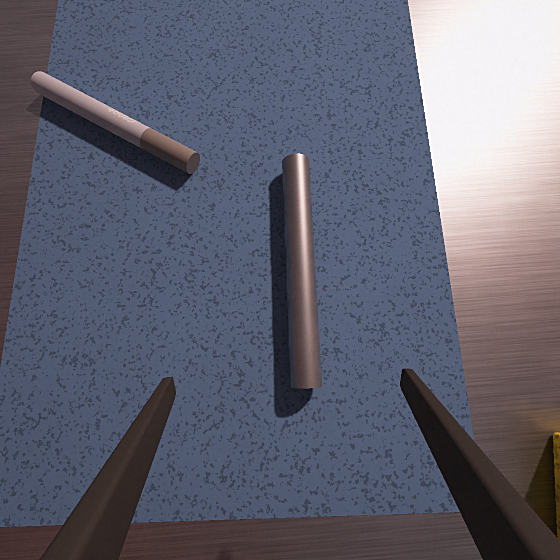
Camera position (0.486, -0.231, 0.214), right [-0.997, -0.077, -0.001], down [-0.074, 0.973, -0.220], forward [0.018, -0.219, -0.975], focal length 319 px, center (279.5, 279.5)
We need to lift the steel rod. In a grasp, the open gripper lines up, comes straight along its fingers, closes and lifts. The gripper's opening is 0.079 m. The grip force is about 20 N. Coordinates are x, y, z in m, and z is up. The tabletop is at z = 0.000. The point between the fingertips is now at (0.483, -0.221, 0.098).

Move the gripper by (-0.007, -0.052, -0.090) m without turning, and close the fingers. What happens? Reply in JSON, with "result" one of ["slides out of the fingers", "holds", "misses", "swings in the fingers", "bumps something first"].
{"result": "holds"}

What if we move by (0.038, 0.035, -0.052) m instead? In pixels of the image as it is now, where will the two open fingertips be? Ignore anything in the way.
(121, 442) and (283, 436)

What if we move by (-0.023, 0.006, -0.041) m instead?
(249, 393) and (417, 387)

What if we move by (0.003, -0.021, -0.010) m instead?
(184, 326) and (384, 319)

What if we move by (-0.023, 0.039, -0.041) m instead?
(242, 471) and (418, 464)
